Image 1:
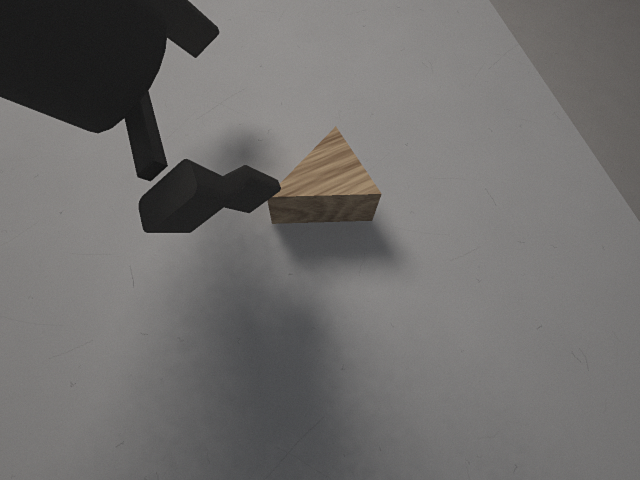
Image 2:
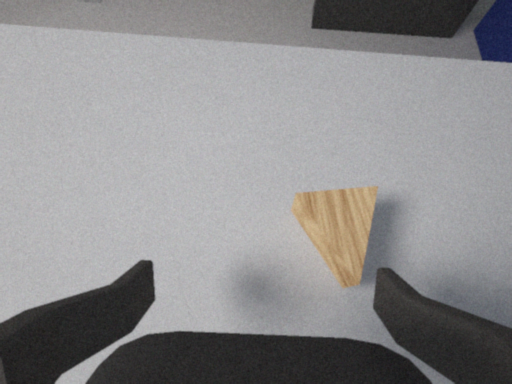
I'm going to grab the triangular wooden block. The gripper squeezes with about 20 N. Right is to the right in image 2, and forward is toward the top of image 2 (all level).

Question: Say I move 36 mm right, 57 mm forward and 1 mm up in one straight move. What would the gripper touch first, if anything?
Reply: Nothing

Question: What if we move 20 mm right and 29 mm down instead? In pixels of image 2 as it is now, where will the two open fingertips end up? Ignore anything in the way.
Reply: (205, 285) and (389, 292)

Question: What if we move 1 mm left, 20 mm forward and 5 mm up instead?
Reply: (154, 239) and (368, 245)

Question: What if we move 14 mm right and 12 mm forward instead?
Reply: (184, 256) and (397, 262)

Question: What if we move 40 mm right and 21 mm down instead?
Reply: (238, 284) and (432, 291)

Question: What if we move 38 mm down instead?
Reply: (177, 286) and (350, 293)

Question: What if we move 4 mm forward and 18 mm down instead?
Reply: (167, 277) and (360, 283)
